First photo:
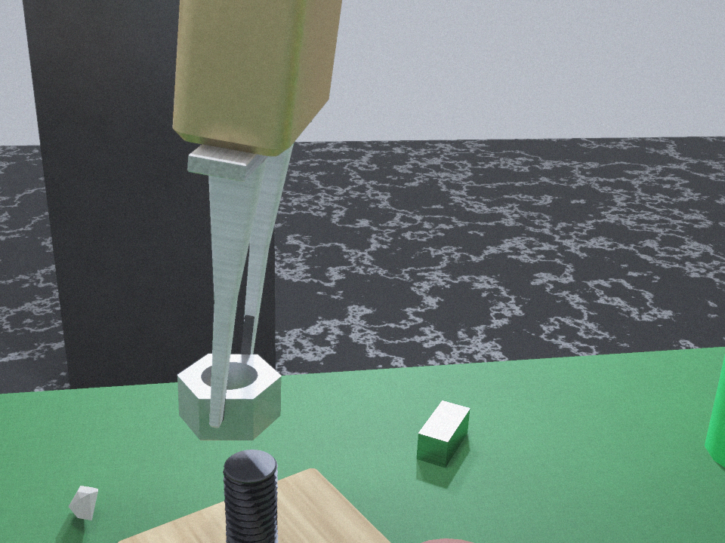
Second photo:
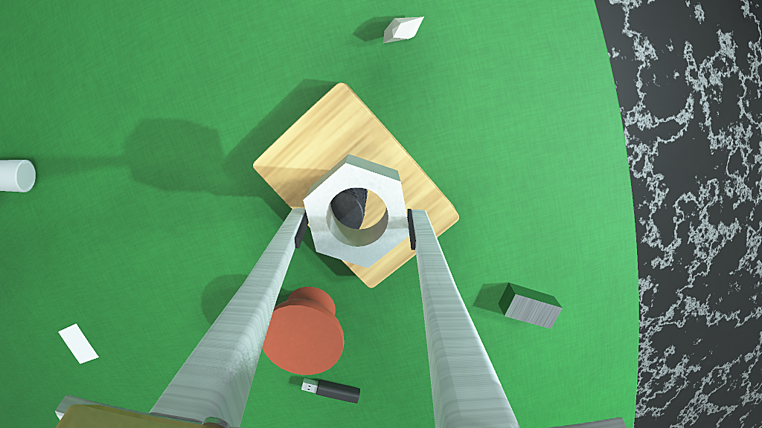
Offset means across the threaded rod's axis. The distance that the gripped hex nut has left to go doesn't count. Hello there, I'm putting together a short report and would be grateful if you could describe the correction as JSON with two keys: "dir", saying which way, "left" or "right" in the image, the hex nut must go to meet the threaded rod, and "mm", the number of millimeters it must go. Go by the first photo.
{"dir": "right", "mm": 8.2}

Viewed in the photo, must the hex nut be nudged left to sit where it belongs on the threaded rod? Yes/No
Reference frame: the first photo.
No

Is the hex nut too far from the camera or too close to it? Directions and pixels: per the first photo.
Too far from the camera, by 12.9 mm.

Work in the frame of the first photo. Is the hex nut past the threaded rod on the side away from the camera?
Yes
